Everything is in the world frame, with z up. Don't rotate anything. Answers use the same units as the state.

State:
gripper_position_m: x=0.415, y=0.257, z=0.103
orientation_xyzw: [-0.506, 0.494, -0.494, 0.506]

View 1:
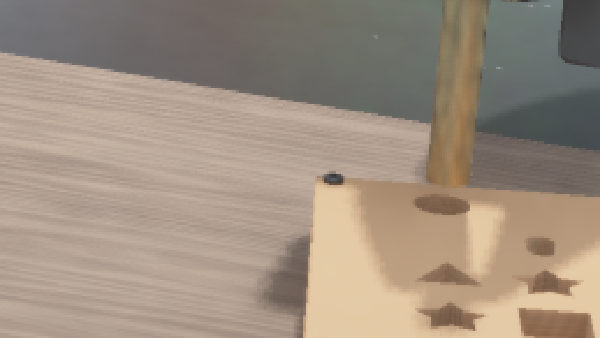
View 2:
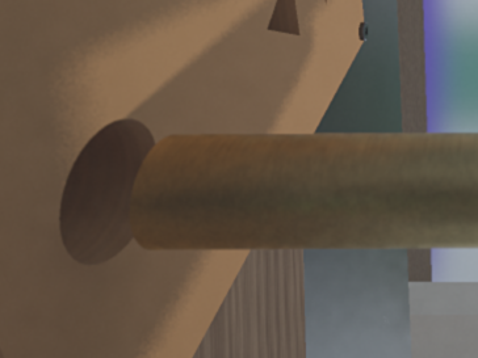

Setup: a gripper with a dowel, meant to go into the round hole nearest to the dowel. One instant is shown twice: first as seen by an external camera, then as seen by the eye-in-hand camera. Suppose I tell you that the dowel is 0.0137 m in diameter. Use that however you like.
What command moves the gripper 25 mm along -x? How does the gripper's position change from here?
x=-0.025, y=0.000, z=0.000

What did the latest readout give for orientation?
[-0.506, 0.494, -0.494, 0.506]

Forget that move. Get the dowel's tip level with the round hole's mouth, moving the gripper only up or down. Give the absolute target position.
x=0.415, y=0.257, z=0.095
